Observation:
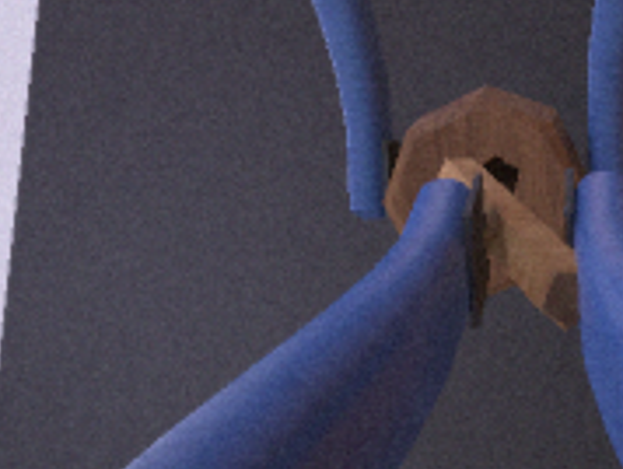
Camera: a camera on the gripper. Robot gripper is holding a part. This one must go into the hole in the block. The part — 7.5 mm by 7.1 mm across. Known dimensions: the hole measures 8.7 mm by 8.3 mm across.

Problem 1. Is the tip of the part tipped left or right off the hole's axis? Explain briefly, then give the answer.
Tip at (457, 178)
50 mm back along its center line: (553, 279)
If it were straight, that would be at (398, 271)
The difference has a component of 151.3 px right
At about 8.81 px/mm, that's 151.3 / 8.81 = 17.2 mm
Its back end leans asin(17.2 / 50) = 20° that way, so its tip points left
=> Left
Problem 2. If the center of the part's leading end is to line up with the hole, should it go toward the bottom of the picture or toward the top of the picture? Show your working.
Tip at (457, 178), hole at (497, 179)
Gap along the axis ≈ 30.8 mm
Pushed straight in, it lands at (479, 143)
Its miss has a component of 35.5 px toward the top of the picture
Scale that way ≈ 5.25 px/mm
Offset = 35.5 / 5.25 = 6.8 mm
=> Down
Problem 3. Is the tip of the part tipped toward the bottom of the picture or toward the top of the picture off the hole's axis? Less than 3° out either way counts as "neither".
neither
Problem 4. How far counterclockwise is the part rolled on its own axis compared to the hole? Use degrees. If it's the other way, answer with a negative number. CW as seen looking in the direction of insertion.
26
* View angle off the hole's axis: 13°
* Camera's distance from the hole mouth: 20.2 cm
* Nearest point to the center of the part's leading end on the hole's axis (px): (478, 220)
